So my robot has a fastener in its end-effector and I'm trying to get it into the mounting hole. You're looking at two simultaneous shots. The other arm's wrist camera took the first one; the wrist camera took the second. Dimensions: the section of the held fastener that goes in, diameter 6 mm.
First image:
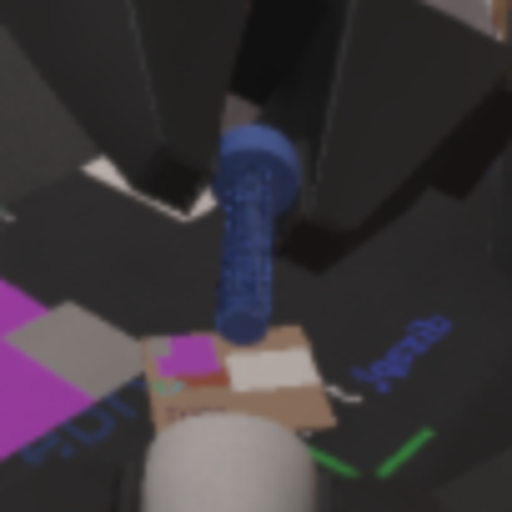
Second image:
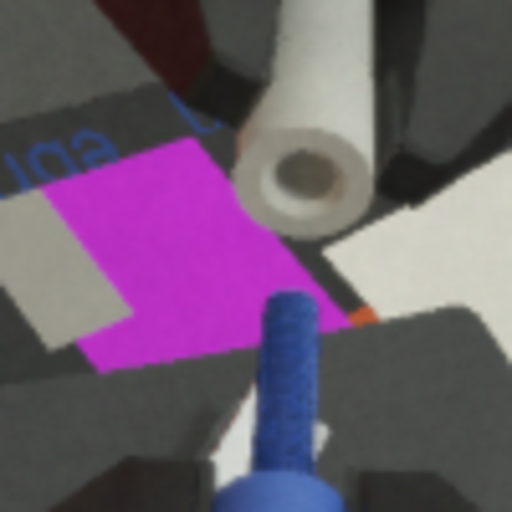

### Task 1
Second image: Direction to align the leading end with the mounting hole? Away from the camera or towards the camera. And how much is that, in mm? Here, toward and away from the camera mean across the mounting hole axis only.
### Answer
towards, 0.4 mm

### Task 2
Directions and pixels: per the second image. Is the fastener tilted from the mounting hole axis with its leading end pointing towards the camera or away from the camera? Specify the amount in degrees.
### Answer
0°
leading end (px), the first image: (242, 329)
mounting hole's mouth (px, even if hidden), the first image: (230, 468)
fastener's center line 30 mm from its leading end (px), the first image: (253, 172)
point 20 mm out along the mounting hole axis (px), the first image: (240, 332)
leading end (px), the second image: (291, 307)
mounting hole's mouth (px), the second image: (303, 184)
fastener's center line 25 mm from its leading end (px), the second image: (280, 491)
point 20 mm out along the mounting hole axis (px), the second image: (296, 297)
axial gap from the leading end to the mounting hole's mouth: 21.2 mm
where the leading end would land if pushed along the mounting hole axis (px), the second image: (299, 186)
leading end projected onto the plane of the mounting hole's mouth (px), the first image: (232, 472)
